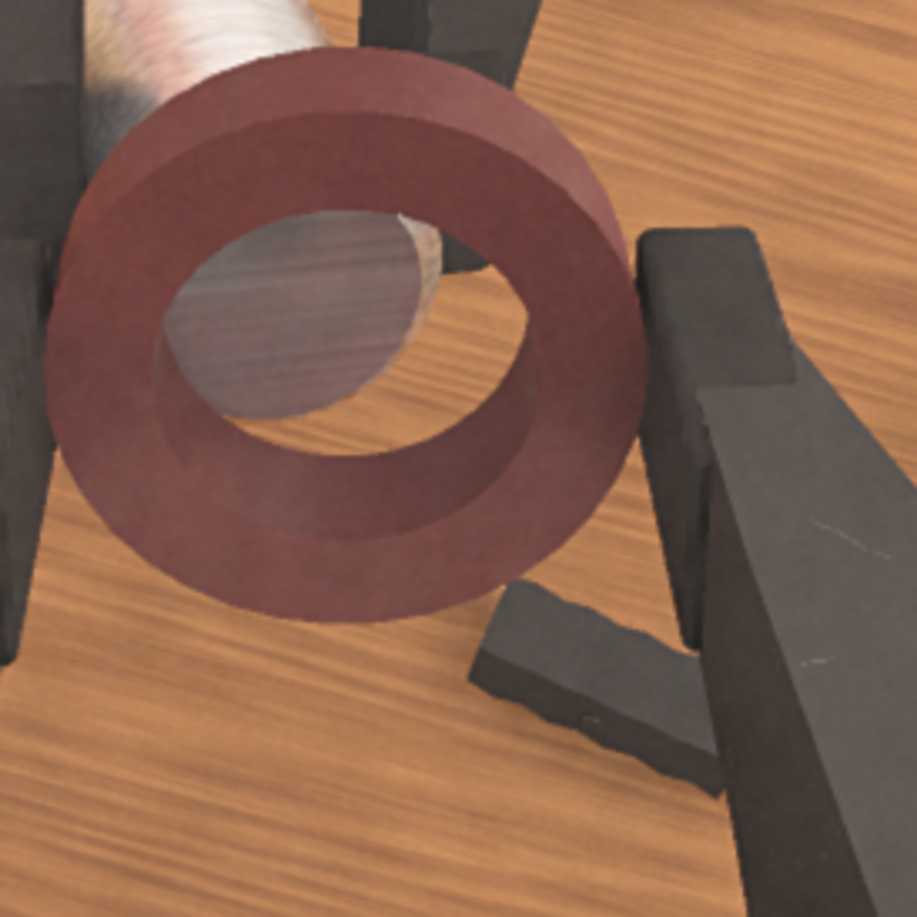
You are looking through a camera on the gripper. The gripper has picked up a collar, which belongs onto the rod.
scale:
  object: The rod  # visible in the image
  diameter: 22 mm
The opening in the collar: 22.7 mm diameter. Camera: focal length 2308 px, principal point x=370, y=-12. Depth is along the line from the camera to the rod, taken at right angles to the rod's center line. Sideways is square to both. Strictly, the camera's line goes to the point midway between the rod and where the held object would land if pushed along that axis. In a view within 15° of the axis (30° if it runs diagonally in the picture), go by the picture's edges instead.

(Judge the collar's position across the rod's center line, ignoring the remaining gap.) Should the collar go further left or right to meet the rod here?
left
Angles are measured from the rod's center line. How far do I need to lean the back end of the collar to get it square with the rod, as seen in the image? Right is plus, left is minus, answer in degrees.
14°
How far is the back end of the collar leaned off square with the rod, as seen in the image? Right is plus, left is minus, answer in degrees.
-14°
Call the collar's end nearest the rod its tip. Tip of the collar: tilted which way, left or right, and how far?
14° to the right
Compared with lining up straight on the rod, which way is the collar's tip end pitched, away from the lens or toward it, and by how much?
Away from the lens, 9°
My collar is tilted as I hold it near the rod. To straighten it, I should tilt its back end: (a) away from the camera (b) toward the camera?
a
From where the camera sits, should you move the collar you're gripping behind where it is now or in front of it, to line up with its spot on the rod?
Behind
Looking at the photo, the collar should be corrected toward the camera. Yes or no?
No
